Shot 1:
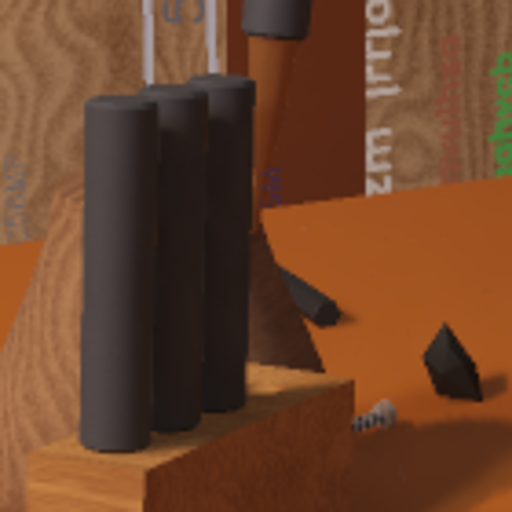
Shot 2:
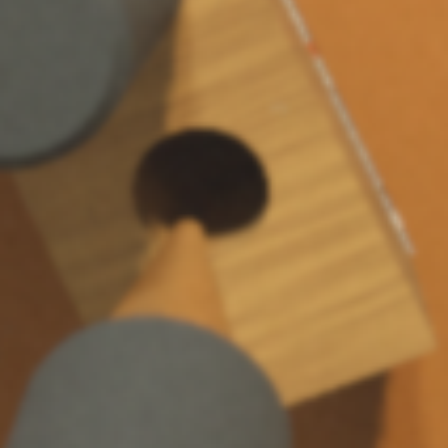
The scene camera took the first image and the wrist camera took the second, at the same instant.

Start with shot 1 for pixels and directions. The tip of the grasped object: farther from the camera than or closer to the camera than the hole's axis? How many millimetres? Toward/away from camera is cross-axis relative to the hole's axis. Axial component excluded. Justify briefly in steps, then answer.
Tip at [253, 233], hole at [256, 387]
Gap along the axis ≈ 35.1 mm
Pushed straight in, it lands at [248, 388]
Its miss has a component of 0.9 px closer to the camera
Scale that way ≈ 1.03 px/mm
Offset = 0.9 / 1.03 = 0.9 mm
Answer: Closer, 0.9 mm
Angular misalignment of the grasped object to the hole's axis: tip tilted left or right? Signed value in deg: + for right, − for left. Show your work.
Tip at [253, 233]
30 mm back along its center line: [268, 97]
If it were straight, that would be at [257, 97]
The difference has a component of 10.6 px right
At about 4.59 px/mm, that's 10.6 / 4.59 = 2.3 mm
Its rear end leans asin(2.3 / 30) = 4° that way, so its tip points left
Answer: -4
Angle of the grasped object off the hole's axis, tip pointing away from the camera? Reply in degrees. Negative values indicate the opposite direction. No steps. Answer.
-3
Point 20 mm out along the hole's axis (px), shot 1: [259, 299]
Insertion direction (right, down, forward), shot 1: [-0.04, 0.98, 0.22]
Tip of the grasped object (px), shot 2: [187, 235]
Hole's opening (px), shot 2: [200, 191]
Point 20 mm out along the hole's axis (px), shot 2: [191, 227]
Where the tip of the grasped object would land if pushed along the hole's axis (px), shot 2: [204, 170]
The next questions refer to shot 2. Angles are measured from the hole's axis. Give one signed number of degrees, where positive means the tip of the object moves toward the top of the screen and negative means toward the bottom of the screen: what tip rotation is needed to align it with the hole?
-6
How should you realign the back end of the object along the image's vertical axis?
Tilt it up
